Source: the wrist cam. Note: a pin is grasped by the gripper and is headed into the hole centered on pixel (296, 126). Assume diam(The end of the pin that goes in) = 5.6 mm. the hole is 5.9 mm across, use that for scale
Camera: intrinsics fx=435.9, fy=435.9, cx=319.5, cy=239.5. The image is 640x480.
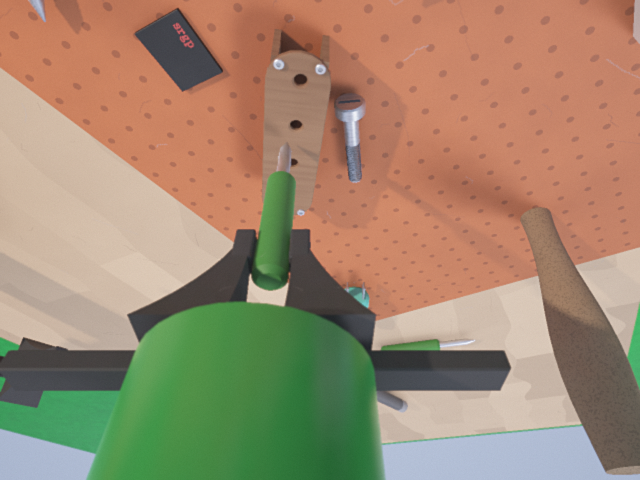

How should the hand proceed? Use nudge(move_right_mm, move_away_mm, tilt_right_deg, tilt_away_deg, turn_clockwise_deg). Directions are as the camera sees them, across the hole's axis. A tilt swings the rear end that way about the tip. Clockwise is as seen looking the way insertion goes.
nudge(3.7, -7.7, 1, 12, 0)

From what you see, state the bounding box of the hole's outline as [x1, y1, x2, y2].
[289, 121, 302, 131]

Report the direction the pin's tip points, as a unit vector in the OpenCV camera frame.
[0.00, -0.64, 0.77]

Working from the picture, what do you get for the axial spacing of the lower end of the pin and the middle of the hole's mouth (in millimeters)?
2.9 mm

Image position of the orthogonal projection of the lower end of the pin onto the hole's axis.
(295, 130)

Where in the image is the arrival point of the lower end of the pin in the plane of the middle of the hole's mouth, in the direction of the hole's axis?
(287, 138)
